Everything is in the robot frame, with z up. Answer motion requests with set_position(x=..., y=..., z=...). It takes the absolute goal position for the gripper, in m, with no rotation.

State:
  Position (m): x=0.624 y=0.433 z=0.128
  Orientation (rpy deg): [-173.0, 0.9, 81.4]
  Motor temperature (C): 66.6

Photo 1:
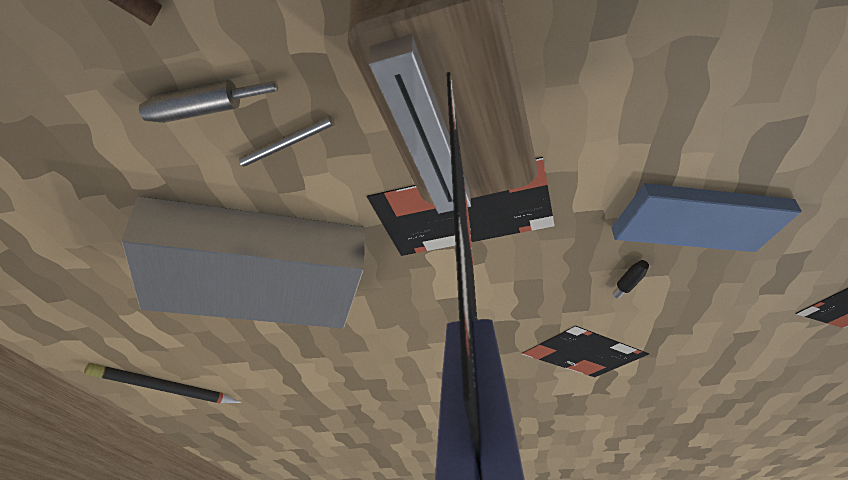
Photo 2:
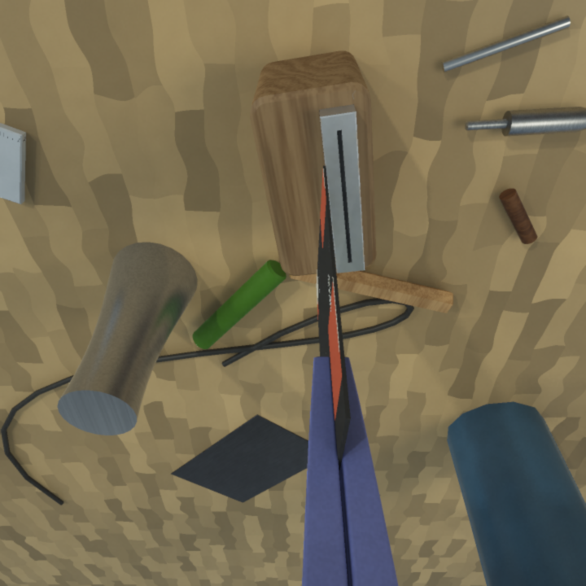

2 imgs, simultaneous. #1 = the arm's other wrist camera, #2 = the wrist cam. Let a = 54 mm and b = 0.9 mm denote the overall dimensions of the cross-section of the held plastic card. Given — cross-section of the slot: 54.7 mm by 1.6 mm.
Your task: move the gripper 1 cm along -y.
set_position(x=0.624, y=0.423, z=0.128)
